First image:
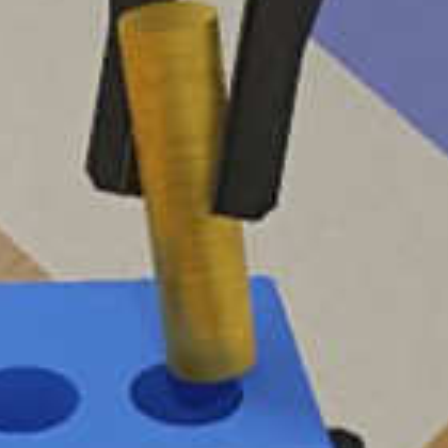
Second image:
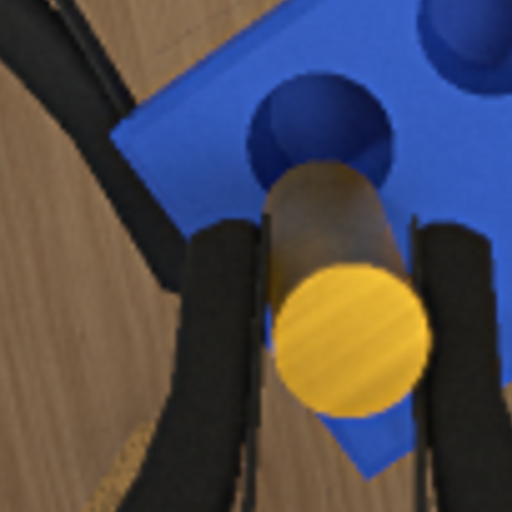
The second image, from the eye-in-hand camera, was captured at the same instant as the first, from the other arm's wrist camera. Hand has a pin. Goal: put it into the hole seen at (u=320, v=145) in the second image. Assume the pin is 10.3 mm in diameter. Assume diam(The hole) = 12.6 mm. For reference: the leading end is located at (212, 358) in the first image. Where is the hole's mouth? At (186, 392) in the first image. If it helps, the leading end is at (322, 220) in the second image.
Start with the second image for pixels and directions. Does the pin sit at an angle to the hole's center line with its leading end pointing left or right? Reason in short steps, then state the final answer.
Leading end at (322, 220)
30 mm back along its center line: (342, 303)
If it were straight, that would be at (275, 322)
The difference has a component of 65.5 px right
At about 14.03 px/mm, that's 65.5 / 14.03 = 4.7 mm
Its back end leans asin(4.7 / 30) = 9° that way, so its leading end points left
Answer: left
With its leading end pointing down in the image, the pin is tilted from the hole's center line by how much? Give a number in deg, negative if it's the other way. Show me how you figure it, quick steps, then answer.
Leading end at (322, 220)
30 mm back along its center line: (342, 303)
If it were straight, that would be at (275, 322)
The difference has a component of 17.9 px up in the image
At about 13.74 px/mm, that's 17.9 / 13.74 = 1.3 mm
Its back end leans asin(1.3 / 30) = 2° that way, so its leading end points down in the image
Answer: 2
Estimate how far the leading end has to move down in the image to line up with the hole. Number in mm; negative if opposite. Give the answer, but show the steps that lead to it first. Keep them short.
Leading end at (322, 220), hole at (320, 145)
Gap along the axis ≈ 0.9 mm
Pushed straight in, it lands at (323, 217)
Its miss has a component of 72.8 px down in the image
Scale that way ≈ 11.56 px/mm
Offset = 72.8 / 11.56 = 6.3 mm
Answer: -6.3
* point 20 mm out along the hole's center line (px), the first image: (193, 232)
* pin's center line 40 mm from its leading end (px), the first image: (168, 22)
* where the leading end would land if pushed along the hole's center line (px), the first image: (211, 365)
